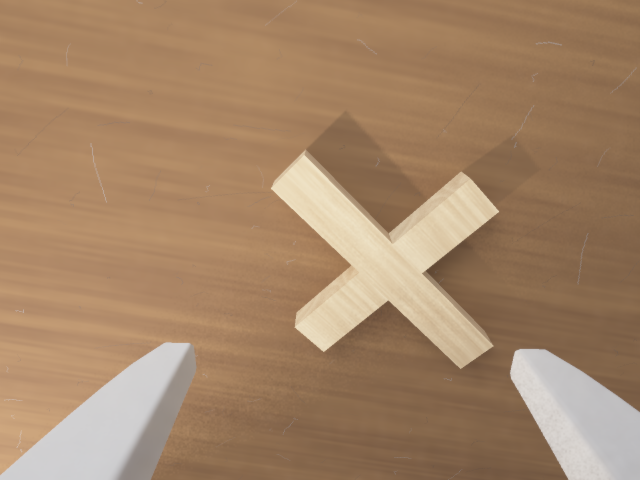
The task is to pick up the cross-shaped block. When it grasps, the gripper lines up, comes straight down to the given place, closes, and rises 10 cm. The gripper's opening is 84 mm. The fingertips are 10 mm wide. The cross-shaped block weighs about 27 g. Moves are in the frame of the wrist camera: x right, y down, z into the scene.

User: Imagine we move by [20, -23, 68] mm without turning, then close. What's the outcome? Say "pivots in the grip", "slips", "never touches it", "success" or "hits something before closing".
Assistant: success

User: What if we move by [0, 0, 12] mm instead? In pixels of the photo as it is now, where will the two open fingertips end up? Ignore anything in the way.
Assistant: [207, 345] and [493, 350]

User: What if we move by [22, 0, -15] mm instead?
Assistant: [271, 374] and [638, 381]
